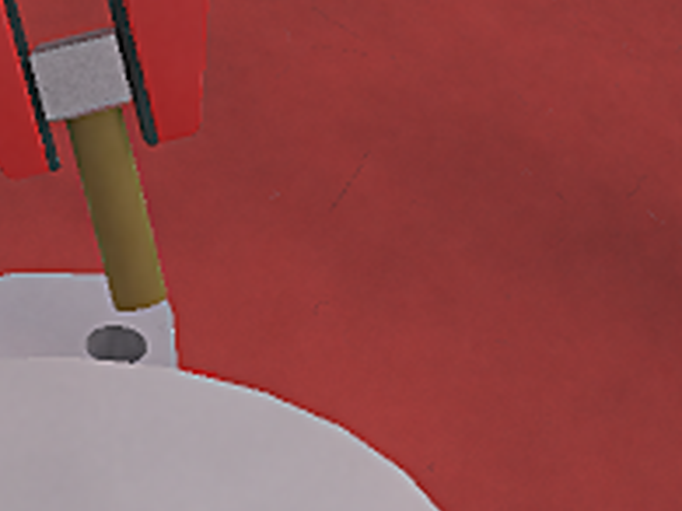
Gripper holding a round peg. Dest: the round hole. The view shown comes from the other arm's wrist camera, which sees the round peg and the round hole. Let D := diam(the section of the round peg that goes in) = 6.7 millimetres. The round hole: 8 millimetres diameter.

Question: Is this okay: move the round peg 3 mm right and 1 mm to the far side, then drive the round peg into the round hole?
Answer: Not yet. That move goes the wrong way. Swing the round peg's tail end 18 degrees right and 18 degrees to the near side, pivoting on its tip. Move the round peg 3 mm left and 1 mm to the far side. Then slide it straight in.
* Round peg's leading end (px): [140, 300]
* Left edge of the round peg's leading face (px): [113, 306]
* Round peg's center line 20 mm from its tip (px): [100, 142]
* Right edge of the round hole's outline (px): [147, 347]
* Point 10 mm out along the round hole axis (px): [120, 281]
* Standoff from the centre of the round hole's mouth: 8 mm
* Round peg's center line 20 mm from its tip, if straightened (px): [152, 156]
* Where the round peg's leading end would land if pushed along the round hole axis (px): [135, 350]
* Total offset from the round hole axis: 3 mm
